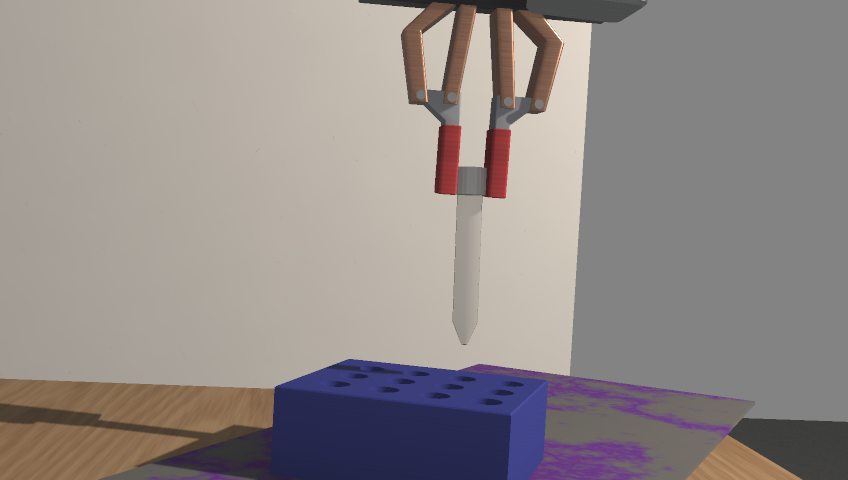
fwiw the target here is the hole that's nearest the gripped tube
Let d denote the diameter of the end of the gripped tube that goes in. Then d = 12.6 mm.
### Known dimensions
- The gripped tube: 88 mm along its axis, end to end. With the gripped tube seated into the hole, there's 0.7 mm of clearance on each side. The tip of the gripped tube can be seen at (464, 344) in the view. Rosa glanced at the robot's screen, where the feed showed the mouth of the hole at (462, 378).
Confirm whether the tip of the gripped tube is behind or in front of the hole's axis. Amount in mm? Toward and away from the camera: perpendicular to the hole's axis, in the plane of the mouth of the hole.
Can't tell exactly from this view: probably between 3 mm in front and 9 mm behind. I'd look again from closer, or from another side.
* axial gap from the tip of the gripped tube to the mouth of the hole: 17 mm

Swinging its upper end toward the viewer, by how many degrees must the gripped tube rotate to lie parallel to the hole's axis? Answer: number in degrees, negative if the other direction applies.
2
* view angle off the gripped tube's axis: 84 degrees
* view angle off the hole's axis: 80 degrees
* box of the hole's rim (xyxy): [448, 376, 476, 381]
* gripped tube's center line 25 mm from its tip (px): (466, 294)
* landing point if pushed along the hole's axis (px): (462, 378)

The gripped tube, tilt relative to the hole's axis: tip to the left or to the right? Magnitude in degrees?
right, 1 degree
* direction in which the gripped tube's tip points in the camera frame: [-0.04, 1.00, 0.01]
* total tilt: 2 degrees
